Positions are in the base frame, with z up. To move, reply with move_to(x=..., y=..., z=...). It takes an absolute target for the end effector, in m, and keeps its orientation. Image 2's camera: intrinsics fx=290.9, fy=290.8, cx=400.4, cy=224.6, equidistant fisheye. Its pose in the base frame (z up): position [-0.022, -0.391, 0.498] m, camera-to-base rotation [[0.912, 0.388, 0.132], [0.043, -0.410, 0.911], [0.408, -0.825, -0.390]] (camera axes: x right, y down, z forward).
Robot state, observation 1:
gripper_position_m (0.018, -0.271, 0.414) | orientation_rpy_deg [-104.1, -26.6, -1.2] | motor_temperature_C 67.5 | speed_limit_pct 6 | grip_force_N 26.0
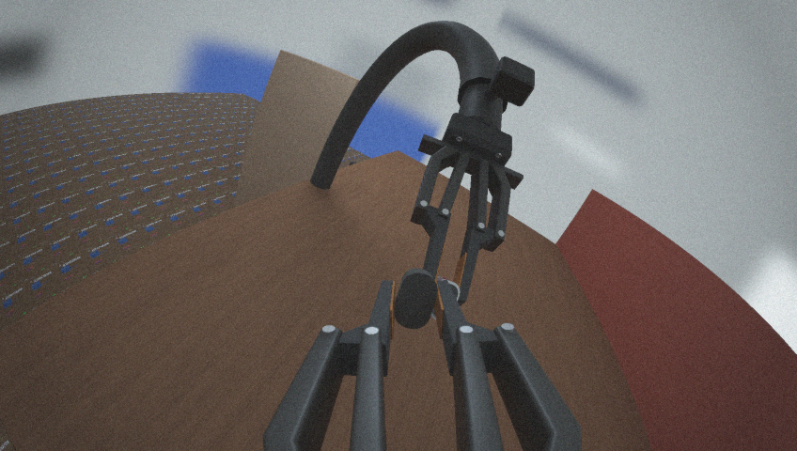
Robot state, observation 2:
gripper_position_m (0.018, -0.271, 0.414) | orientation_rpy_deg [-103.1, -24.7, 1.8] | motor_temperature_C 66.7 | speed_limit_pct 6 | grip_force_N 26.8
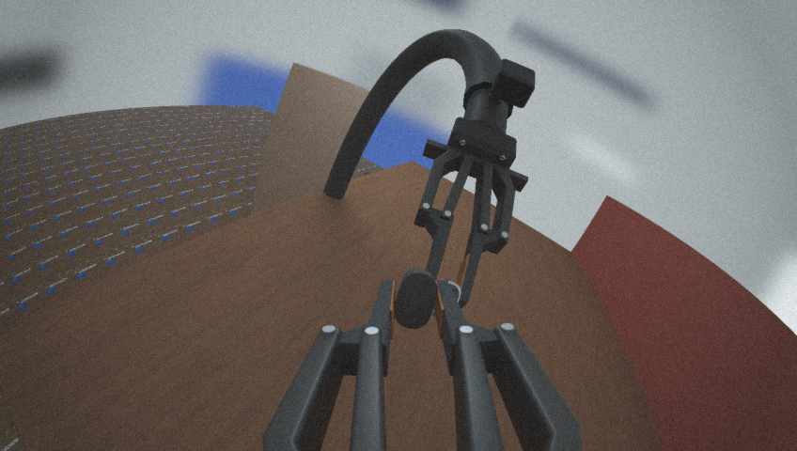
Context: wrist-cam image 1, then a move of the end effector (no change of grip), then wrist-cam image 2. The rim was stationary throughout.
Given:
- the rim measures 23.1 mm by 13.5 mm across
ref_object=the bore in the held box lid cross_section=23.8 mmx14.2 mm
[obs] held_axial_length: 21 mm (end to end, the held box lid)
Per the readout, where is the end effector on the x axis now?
0.018
